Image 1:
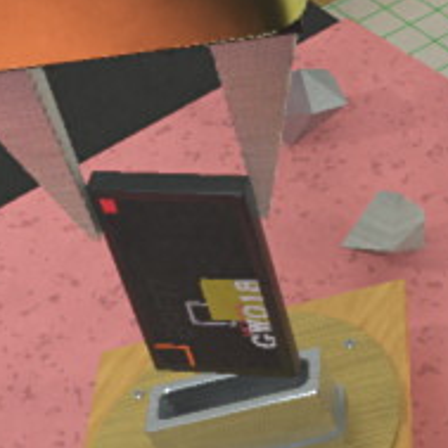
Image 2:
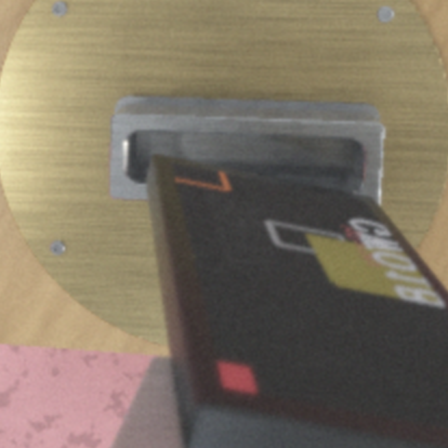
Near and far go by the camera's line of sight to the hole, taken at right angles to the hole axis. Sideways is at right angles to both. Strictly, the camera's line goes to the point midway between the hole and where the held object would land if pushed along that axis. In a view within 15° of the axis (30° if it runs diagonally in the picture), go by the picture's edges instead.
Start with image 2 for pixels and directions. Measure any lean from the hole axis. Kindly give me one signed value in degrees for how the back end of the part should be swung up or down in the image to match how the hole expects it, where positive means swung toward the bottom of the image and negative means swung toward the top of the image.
-8.6°
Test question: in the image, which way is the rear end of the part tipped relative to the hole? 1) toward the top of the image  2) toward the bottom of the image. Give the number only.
2
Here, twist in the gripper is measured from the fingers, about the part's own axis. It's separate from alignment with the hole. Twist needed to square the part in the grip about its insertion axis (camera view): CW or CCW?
CCW
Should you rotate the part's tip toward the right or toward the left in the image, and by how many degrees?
Toward the right, 9.0°
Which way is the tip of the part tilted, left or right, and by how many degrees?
Left, 9.0 degrees
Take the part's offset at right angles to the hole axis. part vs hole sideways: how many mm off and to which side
4 mm, right
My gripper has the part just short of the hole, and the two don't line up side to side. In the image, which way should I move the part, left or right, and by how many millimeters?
Left, 4 mm
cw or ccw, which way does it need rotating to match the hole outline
ccw
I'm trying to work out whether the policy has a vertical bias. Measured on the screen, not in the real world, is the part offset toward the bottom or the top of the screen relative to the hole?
Bottom
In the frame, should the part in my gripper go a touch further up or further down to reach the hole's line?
up
